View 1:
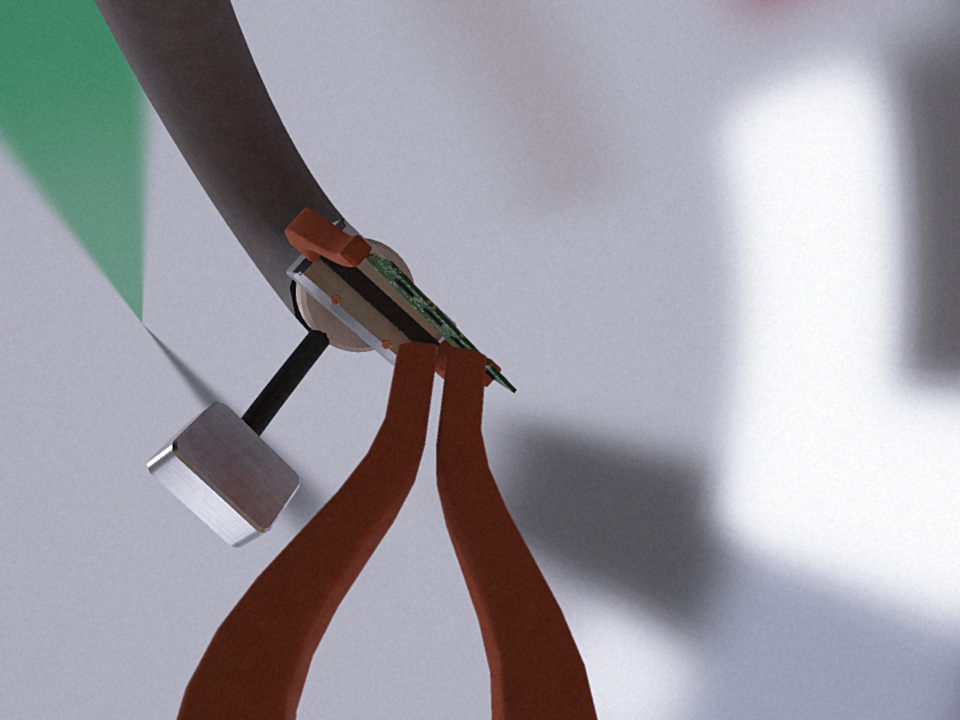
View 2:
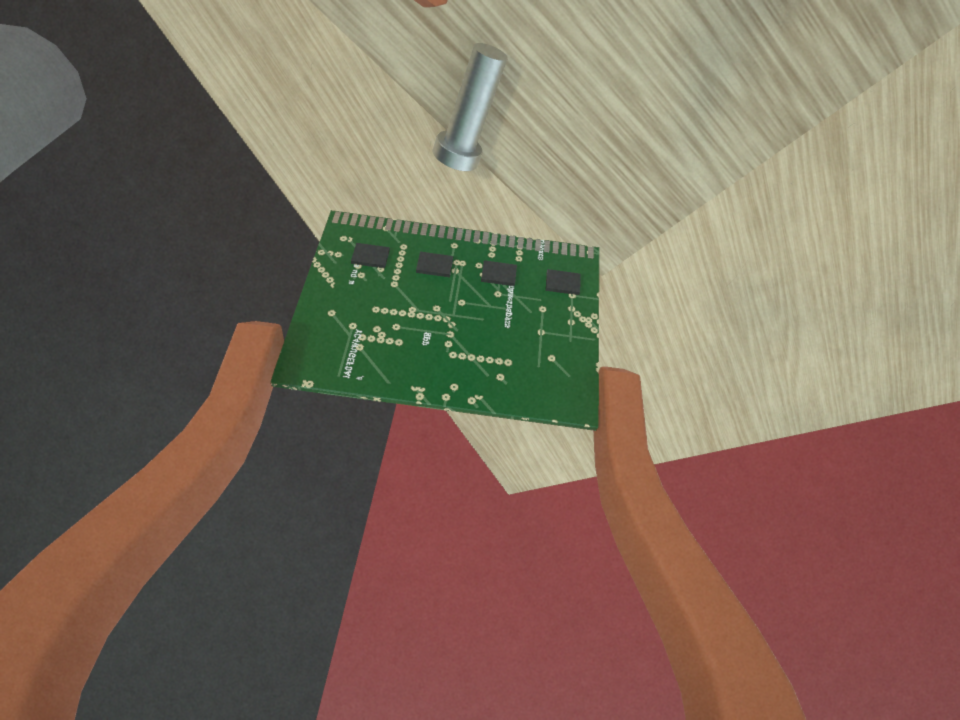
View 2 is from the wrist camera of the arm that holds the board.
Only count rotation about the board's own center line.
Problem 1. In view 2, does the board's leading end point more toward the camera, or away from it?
away

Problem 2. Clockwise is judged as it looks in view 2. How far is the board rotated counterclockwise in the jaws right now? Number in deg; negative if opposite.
2.4

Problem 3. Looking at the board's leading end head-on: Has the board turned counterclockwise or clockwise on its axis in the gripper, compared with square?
clockwise

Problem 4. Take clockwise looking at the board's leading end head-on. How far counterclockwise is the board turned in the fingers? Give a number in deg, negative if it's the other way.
-2.4

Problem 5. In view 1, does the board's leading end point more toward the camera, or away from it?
toward
